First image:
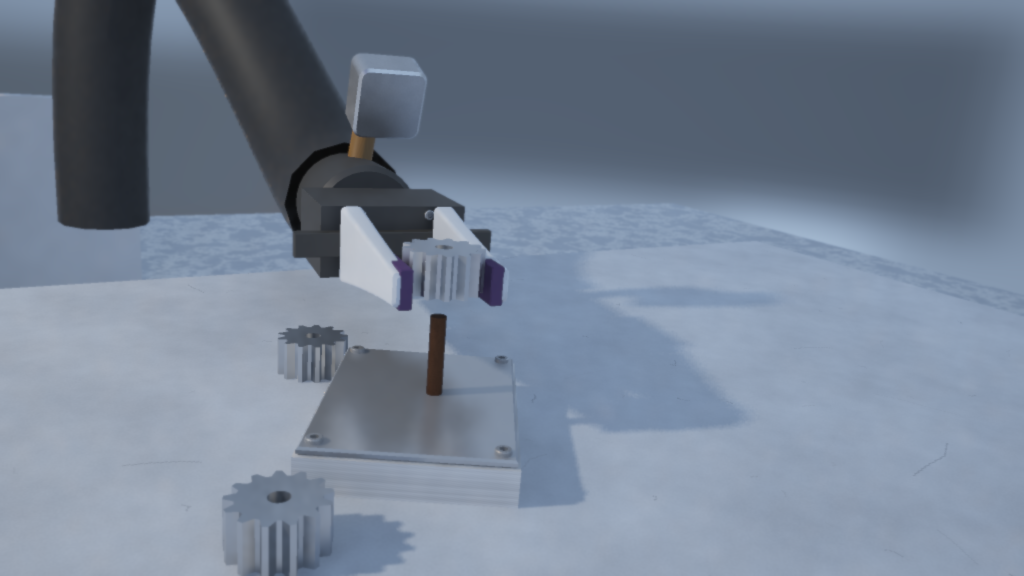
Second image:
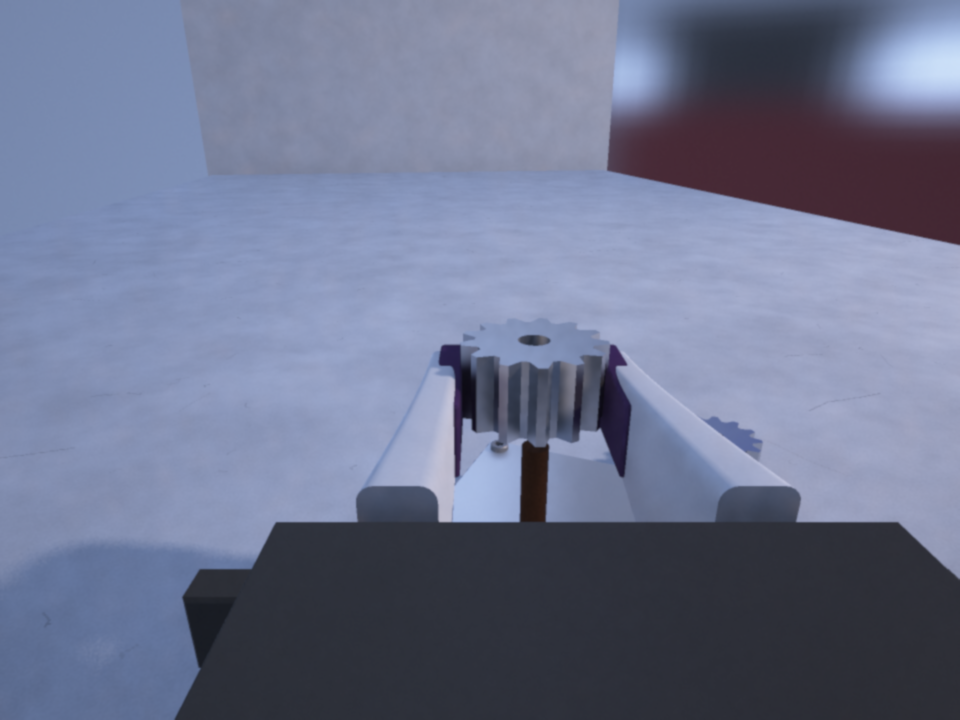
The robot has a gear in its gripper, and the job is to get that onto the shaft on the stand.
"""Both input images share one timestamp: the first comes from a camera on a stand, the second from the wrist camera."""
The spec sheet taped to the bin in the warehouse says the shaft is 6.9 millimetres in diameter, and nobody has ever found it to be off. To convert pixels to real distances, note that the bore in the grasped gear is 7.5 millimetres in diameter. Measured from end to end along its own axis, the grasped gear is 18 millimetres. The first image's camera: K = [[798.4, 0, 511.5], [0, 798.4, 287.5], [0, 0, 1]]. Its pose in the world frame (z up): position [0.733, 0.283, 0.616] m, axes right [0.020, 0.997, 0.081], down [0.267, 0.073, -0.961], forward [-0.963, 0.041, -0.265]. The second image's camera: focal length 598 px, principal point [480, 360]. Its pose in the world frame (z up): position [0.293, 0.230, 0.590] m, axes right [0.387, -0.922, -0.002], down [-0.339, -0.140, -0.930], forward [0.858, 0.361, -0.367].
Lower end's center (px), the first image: [441, 290]
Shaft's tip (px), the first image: [438, 315]
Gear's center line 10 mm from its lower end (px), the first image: [443, 266]
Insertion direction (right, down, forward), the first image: [-0.08, 0.96, 0.26]
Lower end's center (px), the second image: [531, 411]
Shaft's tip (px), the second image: [535, 445]
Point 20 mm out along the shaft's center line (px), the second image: [538, 371]
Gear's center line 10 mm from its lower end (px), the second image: [533, 373]
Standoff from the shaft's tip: 11 mm
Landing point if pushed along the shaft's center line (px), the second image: [530, 450]
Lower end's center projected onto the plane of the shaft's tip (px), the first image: [440, 314]
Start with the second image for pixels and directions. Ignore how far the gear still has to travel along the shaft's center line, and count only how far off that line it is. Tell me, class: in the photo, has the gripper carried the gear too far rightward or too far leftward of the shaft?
It has carried it too far leftward.
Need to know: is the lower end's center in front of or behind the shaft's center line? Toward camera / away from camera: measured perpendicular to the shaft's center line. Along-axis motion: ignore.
In front
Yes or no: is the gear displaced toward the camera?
Yes
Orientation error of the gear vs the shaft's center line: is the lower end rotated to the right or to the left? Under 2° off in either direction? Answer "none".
none
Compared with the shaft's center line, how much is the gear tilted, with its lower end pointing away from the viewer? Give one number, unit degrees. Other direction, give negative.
0
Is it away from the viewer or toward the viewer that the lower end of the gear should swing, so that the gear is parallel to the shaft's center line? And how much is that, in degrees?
0°
